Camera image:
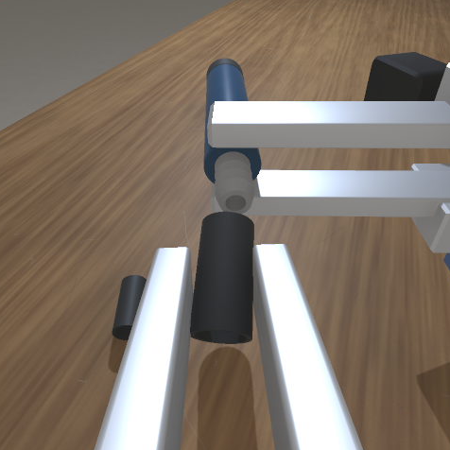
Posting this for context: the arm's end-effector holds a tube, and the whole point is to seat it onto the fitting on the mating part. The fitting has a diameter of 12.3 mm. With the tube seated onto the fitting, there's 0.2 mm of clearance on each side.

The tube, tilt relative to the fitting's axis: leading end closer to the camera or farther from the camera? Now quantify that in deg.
18° closer
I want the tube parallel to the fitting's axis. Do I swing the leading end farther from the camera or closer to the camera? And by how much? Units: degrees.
18° farther
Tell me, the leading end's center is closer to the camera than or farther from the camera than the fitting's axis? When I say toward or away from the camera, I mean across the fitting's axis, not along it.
Farther
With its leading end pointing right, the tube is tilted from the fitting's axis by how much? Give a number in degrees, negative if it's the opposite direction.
7
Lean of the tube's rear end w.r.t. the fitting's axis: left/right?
Left
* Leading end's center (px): [228, 224]
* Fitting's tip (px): [235, 203]
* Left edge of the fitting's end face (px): [219, 204]
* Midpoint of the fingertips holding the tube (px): [222, 273]
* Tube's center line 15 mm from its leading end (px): [224, 275]
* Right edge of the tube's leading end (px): [254, 225]
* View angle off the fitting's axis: 41°
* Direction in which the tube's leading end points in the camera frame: [0.06, -0.79, 0.61]
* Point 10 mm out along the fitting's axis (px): [237, 227]
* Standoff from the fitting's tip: 6.0 mm
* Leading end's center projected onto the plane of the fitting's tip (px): [227, 210]
